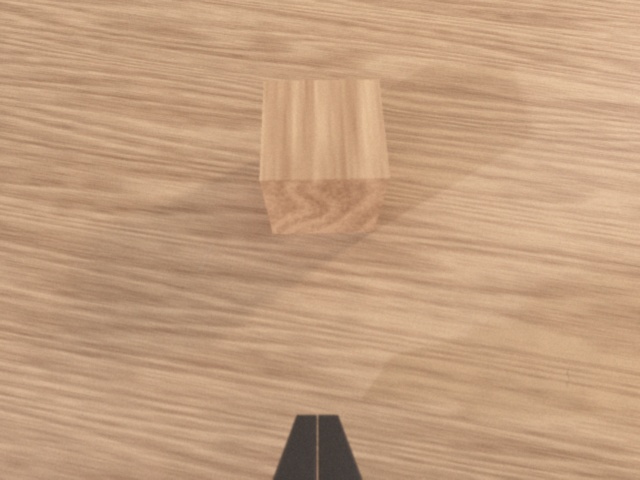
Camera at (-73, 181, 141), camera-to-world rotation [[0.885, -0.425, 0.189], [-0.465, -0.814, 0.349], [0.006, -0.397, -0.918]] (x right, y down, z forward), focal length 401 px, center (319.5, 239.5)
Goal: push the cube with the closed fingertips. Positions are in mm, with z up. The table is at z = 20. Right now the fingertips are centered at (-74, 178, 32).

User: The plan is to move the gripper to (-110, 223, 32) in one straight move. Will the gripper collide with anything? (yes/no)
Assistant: no

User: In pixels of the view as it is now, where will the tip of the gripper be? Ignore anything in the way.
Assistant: (121, 333)
